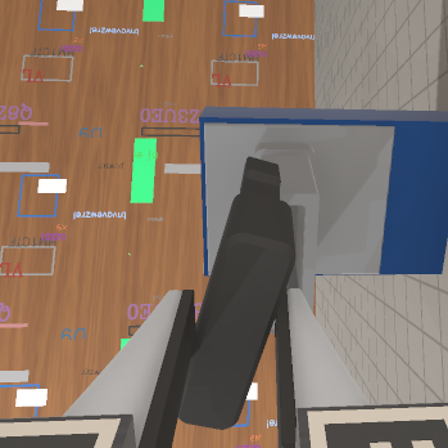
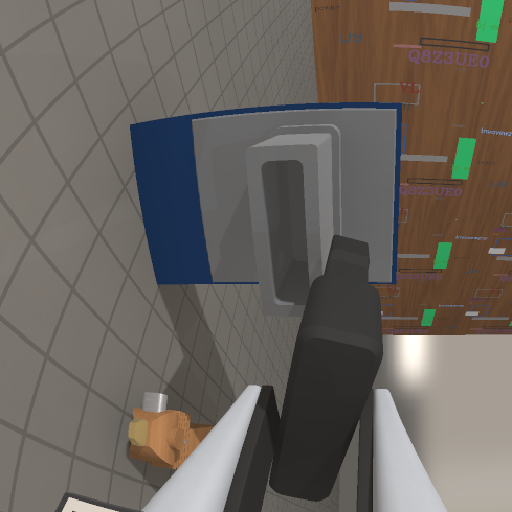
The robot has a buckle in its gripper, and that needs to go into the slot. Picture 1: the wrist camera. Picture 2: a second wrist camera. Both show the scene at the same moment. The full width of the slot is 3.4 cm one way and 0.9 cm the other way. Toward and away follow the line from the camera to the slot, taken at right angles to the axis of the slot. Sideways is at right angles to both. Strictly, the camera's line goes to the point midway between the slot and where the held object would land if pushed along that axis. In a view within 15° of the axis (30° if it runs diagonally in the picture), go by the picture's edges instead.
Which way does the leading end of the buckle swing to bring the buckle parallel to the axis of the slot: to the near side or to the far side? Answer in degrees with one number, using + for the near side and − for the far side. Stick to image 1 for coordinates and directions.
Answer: 0
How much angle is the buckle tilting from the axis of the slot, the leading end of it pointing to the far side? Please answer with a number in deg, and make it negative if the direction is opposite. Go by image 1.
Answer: 0
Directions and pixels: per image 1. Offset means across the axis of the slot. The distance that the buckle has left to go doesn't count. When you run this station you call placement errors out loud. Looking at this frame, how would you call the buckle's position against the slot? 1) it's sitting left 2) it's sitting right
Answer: 1
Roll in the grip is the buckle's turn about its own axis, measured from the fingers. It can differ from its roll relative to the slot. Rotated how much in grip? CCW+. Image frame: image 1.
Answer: -16°
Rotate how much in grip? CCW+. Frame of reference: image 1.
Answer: +16°
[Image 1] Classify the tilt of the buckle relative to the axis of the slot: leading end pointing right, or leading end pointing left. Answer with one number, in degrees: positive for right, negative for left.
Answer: 1
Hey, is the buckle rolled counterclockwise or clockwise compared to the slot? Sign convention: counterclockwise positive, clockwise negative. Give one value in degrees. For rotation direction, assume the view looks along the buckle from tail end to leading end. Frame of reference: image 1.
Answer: -16
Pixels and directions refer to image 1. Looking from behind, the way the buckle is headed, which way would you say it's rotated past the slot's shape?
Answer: Clockwise.
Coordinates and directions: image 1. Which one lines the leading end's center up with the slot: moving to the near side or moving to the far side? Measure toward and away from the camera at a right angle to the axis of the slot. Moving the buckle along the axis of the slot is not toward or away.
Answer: Far side
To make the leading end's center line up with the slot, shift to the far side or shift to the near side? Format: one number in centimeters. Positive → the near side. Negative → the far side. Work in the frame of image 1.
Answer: -1.46
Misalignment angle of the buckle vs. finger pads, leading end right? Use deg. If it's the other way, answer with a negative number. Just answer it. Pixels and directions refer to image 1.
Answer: 1
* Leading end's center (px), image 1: [246, 214]
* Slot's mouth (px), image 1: [286, 264]
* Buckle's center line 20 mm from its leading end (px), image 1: [241, 260]
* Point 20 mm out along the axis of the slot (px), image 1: [290, 318]
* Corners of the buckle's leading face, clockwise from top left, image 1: [247, 155], [279, 164], [245, 268], [215, 261]
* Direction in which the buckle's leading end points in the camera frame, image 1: [-0.06, -0.30, 0.95]
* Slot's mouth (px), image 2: [286, 237]
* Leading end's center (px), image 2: [335, 296]
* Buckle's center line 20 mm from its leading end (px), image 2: [327, 347]
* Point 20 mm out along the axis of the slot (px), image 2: [263, 276]
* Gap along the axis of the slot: 0.02 cm
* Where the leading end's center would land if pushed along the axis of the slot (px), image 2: [335, 296]
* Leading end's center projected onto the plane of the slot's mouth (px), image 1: [246, 214]
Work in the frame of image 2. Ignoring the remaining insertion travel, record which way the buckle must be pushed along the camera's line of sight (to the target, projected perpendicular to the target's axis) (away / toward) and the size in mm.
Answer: Toward, 10.0 mm
